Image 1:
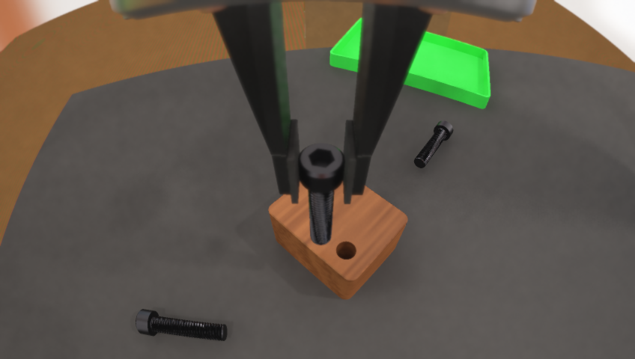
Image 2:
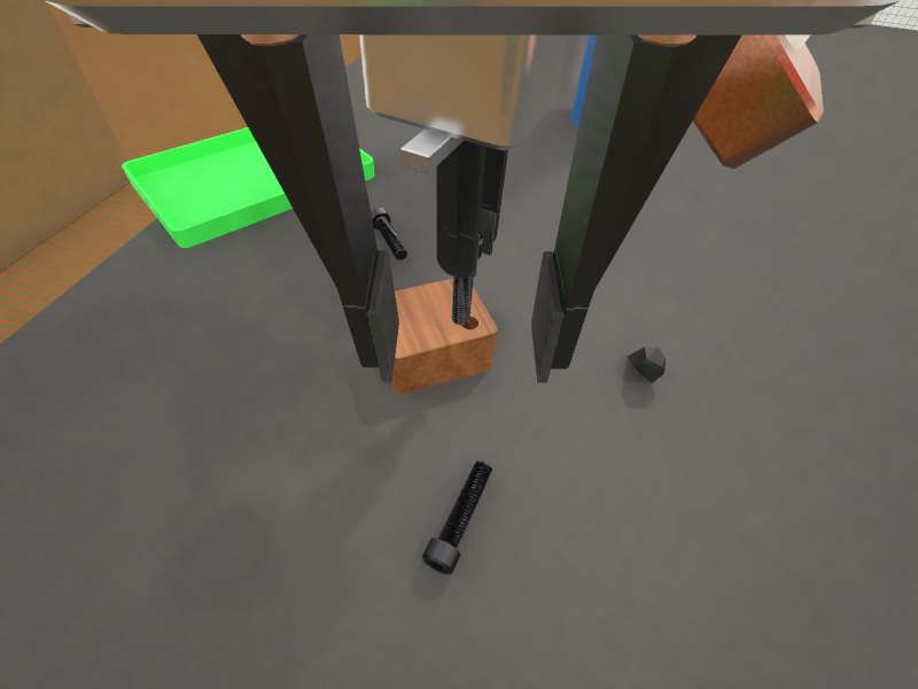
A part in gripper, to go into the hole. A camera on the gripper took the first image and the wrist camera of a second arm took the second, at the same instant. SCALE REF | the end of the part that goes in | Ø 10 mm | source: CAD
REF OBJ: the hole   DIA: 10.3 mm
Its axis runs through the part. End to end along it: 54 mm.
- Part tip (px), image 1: (320, 236)
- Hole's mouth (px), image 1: (346, 250)
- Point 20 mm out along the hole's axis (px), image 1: (349, 231)
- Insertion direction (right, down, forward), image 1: [0.00, 0.62, 0.78]
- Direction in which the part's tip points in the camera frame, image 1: [0.00, 0.62, 0.78]
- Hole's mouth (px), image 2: (469, 322)
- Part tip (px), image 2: (460, 319)
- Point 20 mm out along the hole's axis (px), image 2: (471, 297)
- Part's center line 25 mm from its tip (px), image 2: (463, 284)
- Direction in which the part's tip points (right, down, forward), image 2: [-0.04, 0.65, 0.76]
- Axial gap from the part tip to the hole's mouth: 14.8 mm
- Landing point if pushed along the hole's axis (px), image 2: (459, 337)
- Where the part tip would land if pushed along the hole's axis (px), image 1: (320, 249)
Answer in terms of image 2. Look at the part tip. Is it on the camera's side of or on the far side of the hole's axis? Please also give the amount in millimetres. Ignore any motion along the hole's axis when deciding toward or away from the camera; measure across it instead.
Camera's side, 11.8 mm
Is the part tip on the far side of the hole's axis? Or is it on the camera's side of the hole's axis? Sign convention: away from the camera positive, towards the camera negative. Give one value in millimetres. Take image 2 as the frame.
-11.8
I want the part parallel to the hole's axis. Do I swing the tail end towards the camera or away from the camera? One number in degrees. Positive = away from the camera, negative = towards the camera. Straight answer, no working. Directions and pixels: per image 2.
0
